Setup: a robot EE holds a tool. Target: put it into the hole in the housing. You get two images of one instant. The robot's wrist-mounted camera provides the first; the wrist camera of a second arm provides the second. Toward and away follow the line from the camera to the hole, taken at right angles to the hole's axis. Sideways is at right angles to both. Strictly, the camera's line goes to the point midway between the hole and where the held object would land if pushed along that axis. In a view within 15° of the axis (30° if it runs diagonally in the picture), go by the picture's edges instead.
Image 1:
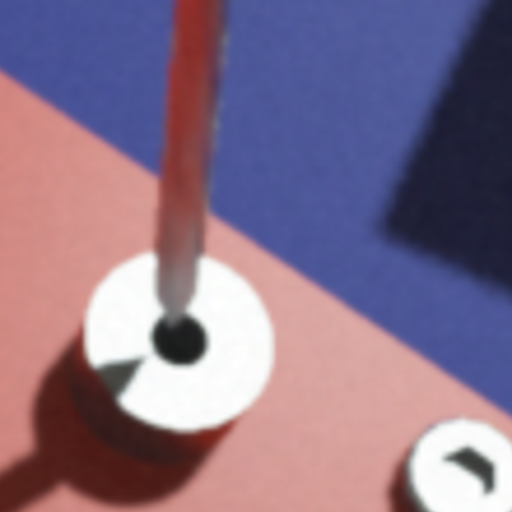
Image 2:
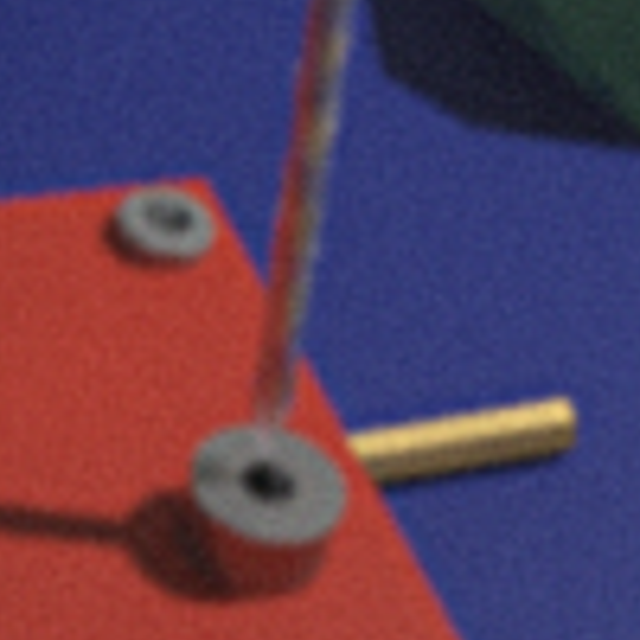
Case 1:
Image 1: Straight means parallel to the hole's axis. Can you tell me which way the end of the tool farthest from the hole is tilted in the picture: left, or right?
Left

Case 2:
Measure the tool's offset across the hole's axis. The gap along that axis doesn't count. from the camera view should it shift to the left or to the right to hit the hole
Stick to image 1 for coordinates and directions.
to the right
